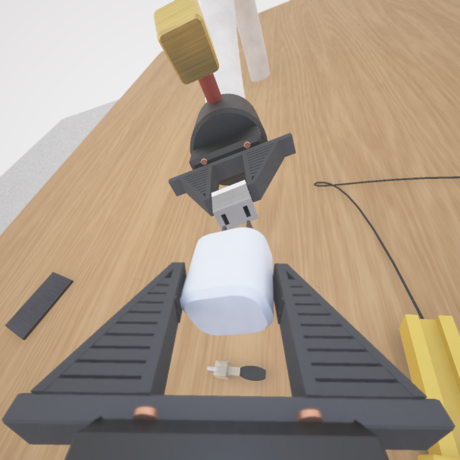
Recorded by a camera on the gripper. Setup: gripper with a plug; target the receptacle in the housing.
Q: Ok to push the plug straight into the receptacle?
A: No. Swing the plug's back end 12° right and 2° towards the camera, pivoting on its tip. Shift the plug 0.18 cm away from the camera. Then push it straight in.

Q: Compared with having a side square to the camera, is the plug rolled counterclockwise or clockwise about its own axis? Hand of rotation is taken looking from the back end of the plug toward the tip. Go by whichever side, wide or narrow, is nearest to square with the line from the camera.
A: Counterclockwise

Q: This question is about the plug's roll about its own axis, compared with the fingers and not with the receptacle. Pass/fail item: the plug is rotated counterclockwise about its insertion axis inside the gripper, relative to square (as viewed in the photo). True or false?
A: True

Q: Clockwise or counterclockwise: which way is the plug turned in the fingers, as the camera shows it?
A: counterclockwise
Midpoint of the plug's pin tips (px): (238, 227)
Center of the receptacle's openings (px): (236, 215)
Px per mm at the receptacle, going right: 1.8
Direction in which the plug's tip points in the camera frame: [0.11, -0.65, 0.75]
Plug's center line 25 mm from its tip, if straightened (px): (245, 260)
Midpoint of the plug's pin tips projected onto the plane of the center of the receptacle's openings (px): (235, 212)
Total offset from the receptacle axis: 0.18 cm
